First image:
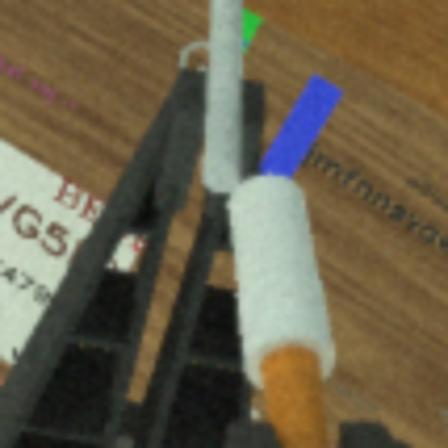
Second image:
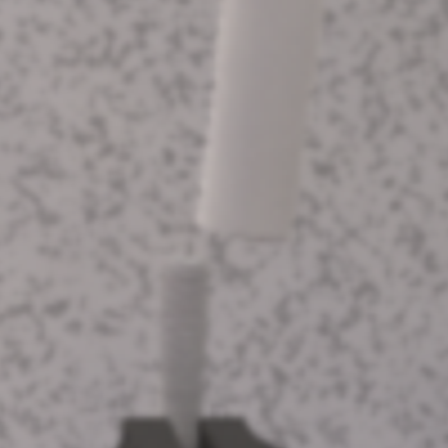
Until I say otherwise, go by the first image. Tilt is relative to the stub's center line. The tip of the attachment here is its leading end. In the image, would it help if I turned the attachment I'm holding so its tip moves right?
Yes
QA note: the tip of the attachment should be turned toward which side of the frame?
Right
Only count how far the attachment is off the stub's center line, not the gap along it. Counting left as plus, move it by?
6.8 mm
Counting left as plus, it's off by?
-6.8 mm
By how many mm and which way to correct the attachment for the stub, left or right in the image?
6.8 mm left
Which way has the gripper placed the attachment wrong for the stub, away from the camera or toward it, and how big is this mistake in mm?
Away from the camera, 1.4 mm.
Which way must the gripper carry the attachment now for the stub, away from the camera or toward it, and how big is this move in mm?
Toward the camera, 1.4 mm.
